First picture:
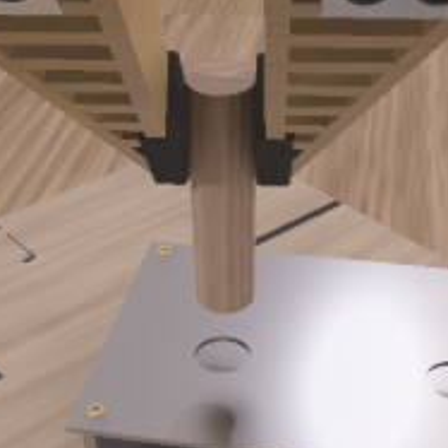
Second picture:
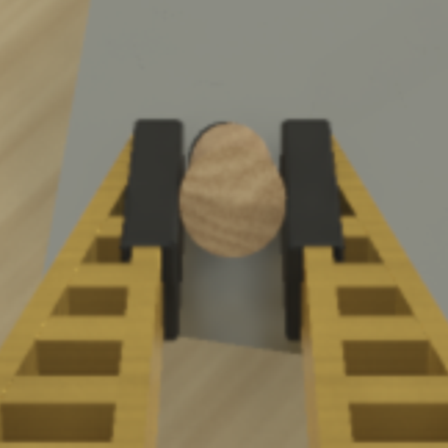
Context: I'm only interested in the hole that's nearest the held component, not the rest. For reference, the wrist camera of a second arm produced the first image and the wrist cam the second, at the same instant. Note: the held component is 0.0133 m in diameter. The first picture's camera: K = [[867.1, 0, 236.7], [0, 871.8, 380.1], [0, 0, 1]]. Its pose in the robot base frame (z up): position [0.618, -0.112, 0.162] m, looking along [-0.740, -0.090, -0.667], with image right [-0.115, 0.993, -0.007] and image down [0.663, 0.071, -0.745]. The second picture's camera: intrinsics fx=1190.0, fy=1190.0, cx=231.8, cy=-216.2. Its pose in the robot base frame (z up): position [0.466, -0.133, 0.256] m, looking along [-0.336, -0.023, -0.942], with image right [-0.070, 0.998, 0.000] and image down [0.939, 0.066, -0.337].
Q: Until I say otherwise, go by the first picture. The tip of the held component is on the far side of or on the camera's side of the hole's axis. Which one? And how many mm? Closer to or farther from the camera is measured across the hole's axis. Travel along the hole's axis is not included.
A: camera's side, 1.5 mm
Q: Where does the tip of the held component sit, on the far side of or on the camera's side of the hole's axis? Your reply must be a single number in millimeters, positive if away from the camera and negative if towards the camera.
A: -1.5
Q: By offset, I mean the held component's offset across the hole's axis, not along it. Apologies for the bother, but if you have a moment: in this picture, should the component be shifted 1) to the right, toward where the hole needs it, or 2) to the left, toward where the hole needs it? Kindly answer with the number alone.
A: 2
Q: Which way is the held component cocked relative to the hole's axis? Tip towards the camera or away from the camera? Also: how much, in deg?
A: away, 7 deg
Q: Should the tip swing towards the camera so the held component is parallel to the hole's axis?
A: yes
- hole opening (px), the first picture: (222, 354)
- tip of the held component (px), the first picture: (225, 293)
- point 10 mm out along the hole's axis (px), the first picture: (221, 321)
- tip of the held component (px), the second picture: (230, 164)
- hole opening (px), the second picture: (224, 159)
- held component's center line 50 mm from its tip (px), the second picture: (232, 198)
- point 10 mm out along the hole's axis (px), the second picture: (224, 157)
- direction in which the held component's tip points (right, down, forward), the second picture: [-0.01, 0.22, 0.97]
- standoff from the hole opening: 19.2 mm
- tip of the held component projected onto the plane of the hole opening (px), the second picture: (230, 167)
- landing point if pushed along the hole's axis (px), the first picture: (226, 358)
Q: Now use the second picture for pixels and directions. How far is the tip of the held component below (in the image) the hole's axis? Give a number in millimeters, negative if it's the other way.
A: +1.4
